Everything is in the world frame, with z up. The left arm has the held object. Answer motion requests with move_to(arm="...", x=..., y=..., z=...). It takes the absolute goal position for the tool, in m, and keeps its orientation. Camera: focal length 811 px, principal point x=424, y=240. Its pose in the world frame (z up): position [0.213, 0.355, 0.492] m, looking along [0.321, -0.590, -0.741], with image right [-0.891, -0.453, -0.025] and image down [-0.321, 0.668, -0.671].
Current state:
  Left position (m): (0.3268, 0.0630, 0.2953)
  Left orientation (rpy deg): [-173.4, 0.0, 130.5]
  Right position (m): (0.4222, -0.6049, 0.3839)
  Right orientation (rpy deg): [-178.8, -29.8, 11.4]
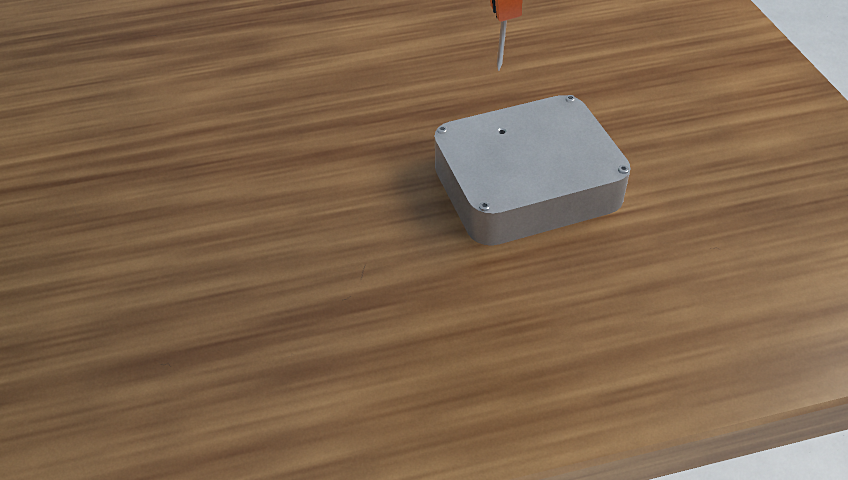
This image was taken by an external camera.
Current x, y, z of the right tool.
(0.4222, -0.6049, 0.3839)
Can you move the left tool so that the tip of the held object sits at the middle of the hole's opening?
move_to(arm="left", x=0.3243, y=0.0606, z=0.2576)
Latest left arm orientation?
[-173.4, 0.0, 130.5]
